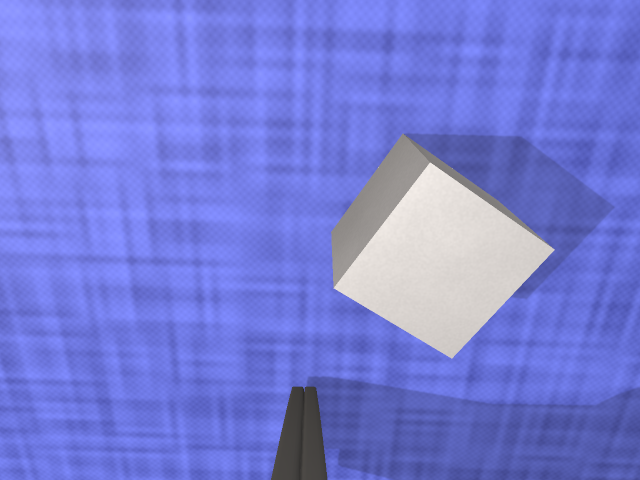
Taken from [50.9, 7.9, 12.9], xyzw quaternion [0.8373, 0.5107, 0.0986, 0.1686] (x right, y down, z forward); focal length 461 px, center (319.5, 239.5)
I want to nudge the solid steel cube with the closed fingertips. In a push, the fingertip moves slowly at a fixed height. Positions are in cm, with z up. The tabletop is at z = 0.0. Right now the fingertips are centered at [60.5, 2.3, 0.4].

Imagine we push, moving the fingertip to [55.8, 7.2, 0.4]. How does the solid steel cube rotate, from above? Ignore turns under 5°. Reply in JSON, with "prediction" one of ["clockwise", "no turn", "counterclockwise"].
{"prediction": "clockwise"}
